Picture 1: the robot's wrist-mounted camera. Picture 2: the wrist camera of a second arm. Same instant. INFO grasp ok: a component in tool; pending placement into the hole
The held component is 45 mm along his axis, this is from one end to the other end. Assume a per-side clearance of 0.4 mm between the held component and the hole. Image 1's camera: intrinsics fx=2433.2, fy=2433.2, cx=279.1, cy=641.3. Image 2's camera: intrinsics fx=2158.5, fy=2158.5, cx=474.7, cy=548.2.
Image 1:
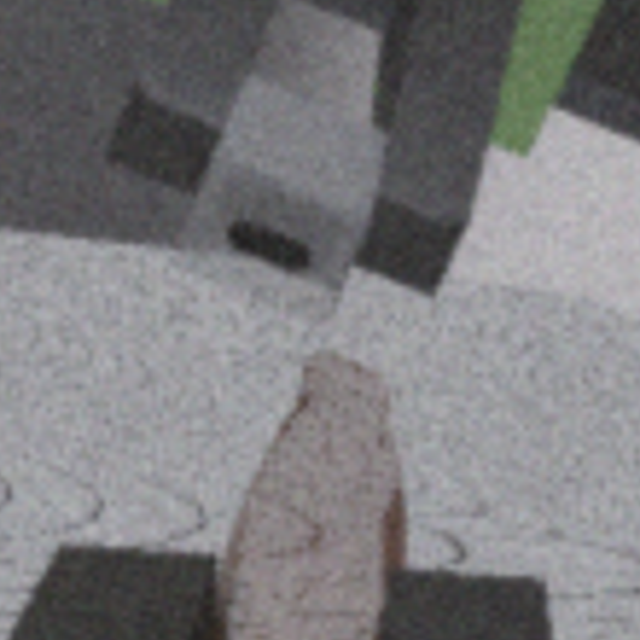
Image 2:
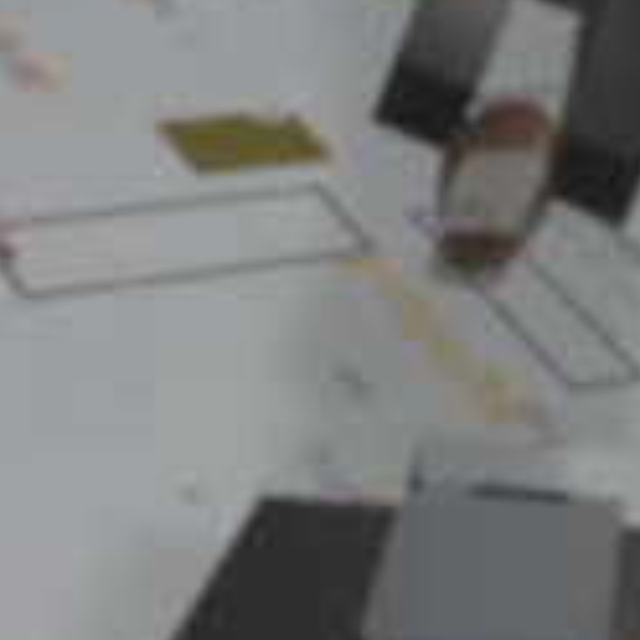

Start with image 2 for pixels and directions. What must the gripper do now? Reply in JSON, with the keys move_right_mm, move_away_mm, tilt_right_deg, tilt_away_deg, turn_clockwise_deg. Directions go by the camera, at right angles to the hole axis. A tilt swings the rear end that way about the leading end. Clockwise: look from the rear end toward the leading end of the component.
{"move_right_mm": 6.8, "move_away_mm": 2.8, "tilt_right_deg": 0, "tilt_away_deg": -2, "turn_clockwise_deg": -1}
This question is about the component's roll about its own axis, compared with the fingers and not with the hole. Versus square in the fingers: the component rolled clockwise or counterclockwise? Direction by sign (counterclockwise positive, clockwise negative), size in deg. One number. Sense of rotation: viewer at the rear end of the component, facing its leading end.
-21
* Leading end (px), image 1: (349, 371)
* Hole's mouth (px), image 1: (268, 246)
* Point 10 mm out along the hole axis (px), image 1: (253, 296)
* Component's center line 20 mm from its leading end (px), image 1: (320, 527)
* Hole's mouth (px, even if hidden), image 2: (521, 506)
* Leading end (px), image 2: (464, 276)
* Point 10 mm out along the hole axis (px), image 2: (535, 435)
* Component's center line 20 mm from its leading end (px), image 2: (492, 194)
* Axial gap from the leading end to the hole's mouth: 26 mm
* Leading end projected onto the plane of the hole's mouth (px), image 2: (413, 431)
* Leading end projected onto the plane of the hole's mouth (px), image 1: (376, 229)
